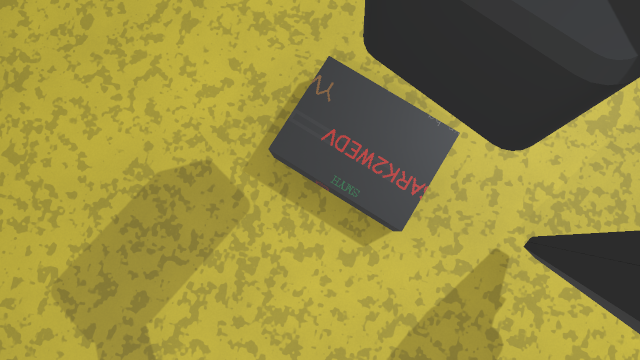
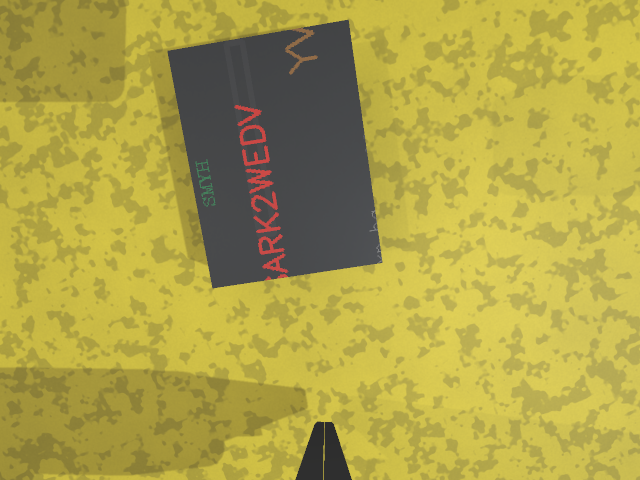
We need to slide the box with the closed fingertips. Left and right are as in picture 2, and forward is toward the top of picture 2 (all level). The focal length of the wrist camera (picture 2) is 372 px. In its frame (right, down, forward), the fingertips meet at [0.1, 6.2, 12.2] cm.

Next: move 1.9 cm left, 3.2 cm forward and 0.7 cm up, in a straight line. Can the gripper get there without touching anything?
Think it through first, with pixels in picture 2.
Path of the gripper's tip: [324, 428] to [260, 342]
Height above the table: 1.3 cm to 2.0 cm
Nothing is in the way.
Answer: Yes.
